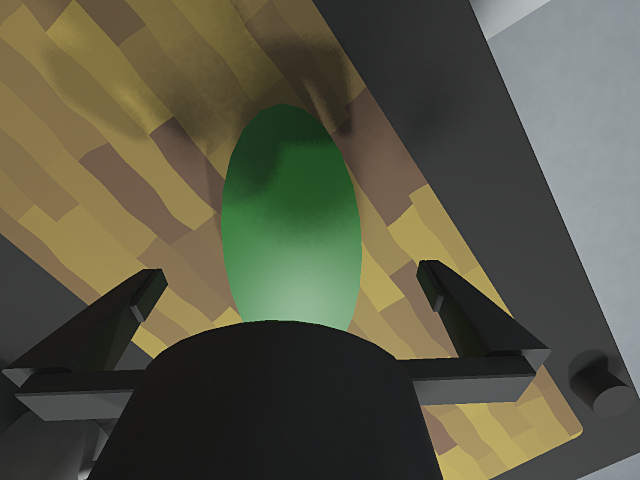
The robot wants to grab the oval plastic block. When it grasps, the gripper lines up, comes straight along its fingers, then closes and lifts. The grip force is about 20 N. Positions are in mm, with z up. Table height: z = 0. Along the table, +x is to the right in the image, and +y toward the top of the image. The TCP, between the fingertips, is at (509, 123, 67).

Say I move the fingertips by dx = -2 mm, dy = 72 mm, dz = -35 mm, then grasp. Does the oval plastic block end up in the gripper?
No
